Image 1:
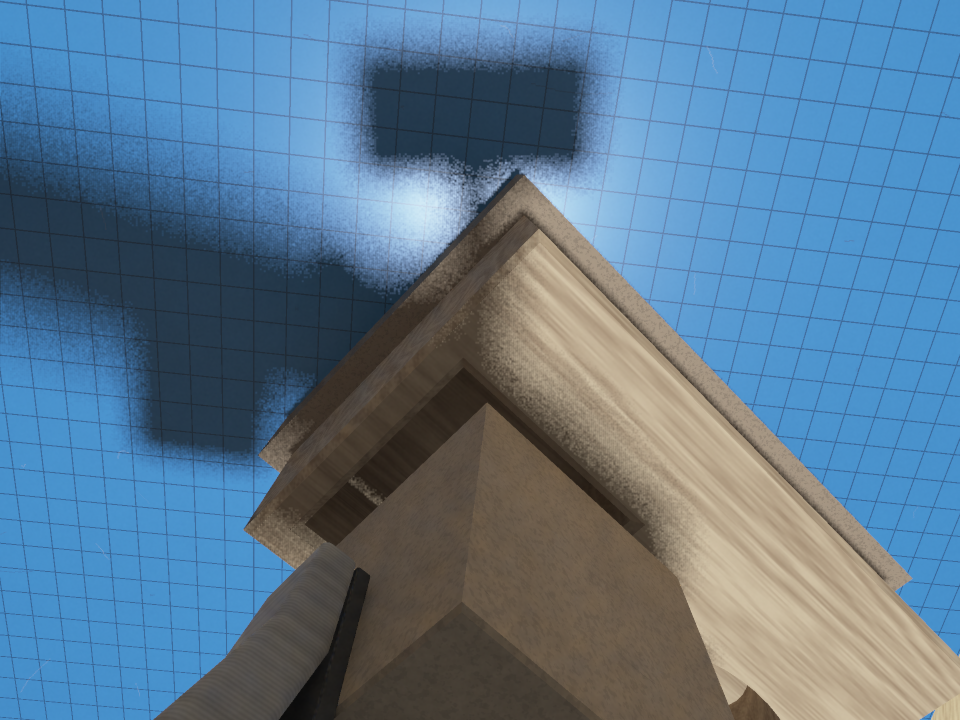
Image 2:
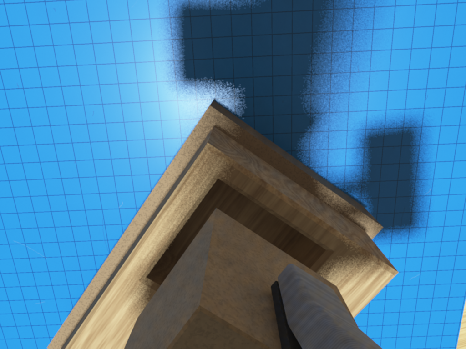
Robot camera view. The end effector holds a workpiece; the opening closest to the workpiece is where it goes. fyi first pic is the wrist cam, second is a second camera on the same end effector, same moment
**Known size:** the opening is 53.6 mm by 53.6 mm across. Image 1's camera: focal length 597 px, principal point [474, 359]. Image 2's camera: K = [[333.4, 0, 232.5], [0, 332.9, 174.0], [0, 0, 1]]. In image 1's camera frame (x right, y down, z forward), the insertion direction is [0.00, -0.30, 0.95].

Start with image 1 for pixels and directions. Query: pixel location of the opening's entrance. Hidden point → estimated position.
[467, 527]
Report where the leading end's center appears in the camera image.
[490, 571]
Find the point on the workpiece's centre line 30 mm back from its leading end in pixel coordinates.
[482, 692]
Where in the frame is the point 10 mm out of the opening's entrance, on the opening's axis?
[466, 553]
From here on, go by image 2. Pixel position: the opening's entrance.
[234, 266]
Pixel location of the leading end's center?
[235, 301]
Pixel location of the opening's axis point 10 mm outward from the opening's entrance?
[235, 281]
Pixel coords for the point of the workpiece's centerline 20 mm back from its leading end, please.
[235, 339]
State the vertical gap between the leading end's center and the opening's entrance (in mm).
15.2 mm
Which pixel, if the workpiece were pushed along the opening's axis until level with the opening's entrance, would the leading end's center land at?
[235, 277]
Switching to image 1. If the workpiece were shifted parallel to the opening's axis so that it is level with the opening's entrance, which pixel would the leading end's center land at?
[489, 529]
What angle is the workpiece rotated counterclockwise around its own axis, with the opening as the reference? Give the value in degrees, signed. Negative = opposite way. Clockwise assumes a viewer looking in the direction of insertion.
+1
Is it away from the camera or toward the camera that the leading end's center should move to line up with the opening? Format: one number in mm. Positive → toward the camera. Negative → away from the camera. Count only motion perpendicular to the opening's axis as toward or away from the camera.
+0.6
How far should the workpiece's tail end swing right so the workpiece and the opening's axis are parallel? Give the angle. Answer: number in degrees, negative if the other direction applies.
+4
